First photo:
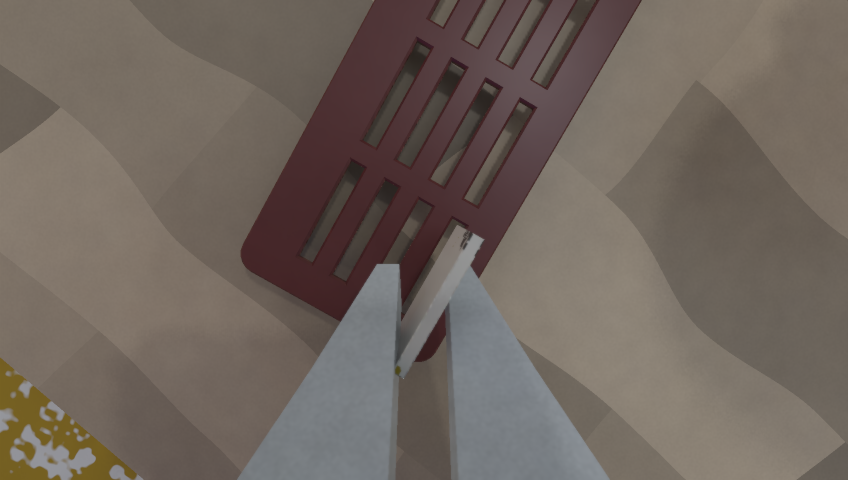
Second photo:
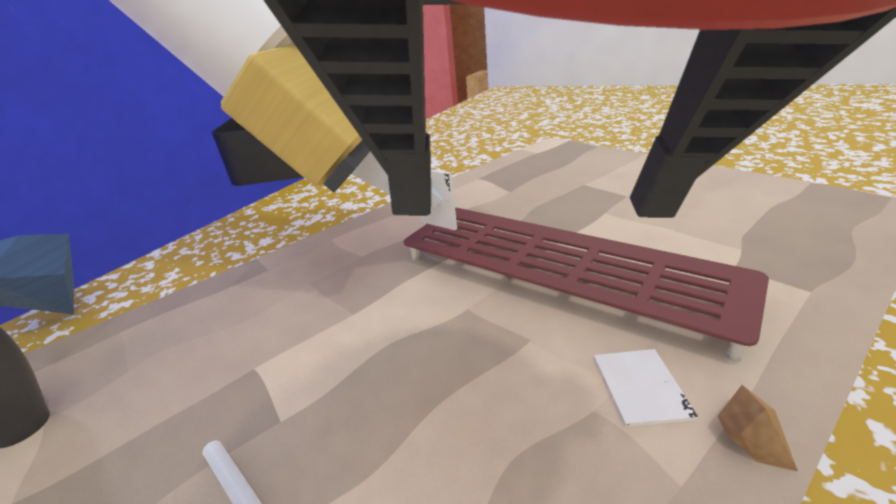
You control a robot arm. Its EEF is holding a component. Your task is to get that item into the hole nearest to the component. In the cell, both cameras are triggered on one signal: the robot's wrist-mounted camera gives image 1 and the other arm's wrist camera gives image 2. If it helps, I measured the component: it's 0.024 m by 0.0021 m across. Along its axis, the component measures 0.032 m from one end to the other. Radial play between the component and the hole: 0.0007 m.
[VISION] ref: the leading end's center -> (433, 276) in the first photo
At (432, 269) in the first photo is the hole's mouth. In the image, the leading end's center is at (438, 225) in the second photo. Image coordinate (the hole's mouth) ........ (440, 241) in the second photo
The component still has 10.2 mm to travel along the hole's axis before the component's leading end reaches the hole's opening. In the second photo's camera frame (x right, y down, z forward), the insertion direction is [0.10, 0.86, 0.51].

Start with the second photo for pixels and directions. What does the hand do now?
It's lined up and straight, so push it straight in.
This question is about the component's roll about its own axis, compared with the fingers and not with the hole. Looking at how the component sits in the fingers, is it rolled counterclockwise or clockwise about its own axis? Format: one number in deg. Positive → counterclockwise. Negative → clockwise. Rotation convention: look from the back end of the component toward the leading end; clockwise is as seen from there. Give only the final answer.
-30
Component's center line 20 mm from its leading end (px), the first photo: (435, 292)
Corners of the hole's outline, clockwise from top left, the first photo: (452, 218), (466, 226), (411, 320), (398, 312)
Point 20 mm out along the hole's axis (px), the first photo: (434, 283)
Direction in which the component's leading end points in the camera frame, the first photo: [0.01, -0.08, 1.00]
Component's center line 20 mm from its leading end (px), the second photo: (434, 191)
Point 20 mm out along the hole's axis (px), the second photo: (436, 209)
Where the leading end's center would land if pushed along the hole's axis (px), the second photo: (440, 241)
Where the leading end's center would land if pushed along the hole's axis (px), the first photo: (432, 269)
